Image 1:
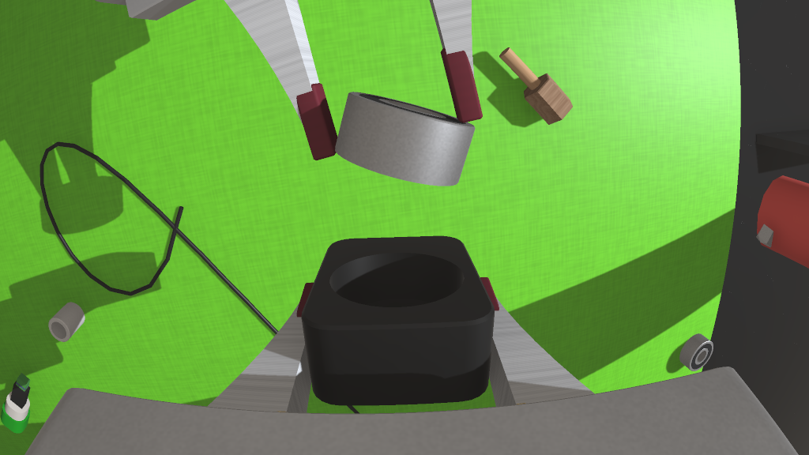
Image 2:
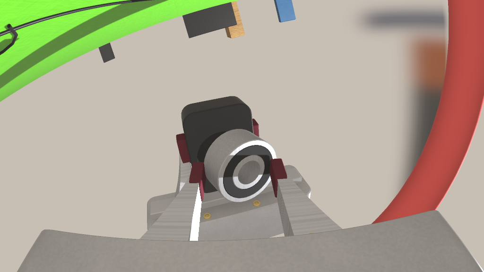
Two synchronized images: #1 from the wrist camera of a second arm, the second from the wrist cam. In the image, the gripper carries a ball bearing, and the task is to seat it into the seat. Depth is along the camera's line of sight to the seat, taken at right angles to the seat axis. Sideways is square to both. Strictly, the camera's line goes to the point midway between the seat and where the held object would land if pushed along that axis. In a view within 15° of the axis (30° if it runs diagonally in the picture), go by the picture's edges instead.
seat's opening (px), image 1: [396, 276]
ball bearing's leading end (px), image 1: [397, 163]
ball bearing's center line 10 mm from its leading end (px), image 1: [408, 121]
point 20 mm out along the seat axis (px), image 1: [394, 188]
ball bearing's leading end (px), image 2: [233, 159]
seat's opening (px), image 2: [223, 156]
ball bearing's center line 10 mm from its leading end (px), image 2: [245, 169]
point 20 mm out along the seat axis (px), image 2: [232, 174]
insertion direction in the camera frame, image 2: [-0.27, -0.36, 0.89]
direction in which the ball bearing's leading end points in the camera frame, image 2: [-0.53, -0.35, 0.77]
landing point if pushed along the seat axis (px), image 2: [222, 139]
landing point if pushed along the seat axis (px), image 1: [399, 259]

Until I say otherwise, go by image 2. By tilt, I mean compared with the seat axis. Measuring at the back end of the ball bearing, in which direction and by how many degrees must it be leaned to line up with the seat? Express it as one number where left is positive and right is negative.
+15°

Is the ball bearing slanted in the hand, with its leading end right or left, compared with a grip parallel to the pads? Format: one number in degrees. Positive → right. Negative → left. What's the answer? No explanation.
-30

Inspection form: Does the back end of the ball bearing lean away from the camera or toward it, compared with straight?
The back end leans 8° away from the camera.

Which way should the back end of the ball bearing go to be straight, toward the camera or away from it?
Toward the camera, by 8°.

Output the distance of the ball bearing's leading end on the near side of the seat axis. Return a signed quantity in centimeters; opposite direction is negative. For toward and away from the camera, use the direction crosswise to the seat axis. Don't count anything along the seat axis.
1.0

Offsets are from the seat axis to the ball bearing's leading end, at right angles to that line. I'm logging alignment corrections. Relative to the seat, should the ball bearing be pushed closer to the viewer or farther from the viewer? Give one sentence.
It should be pushed farther from the viewer.

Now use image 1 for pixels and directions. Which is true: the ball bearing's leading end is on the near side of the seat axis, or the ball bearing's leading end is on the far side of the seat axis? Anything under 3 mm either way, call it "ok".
far side

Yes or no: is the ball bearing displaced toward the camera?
No
